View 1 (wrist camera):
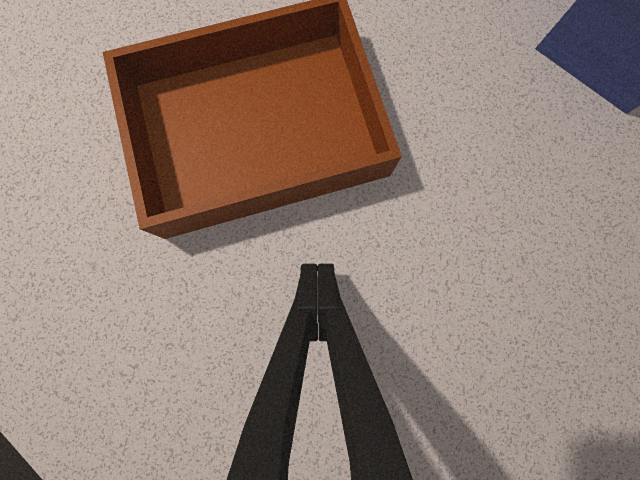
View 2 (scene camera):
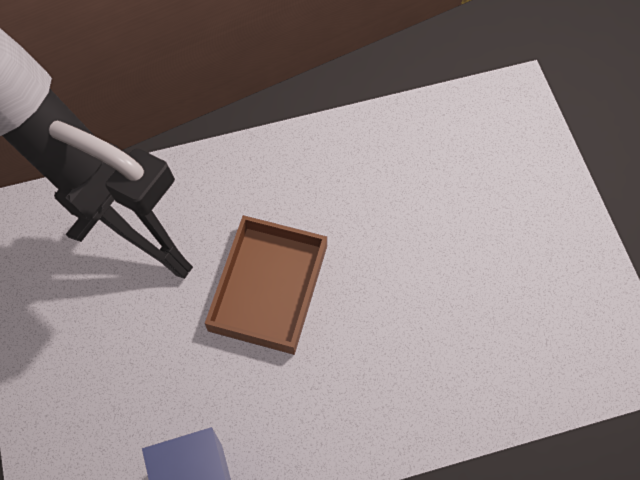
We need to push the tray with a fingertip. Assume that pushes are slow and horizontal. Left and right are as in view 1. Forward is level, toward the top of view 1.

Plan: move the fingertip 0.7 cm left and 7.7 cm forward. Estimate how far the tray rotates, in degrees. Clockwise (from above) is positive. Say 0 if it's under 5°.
-25

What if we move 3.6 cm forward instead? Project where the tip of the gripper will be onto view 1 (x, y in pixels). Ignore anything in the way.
(317, 200)
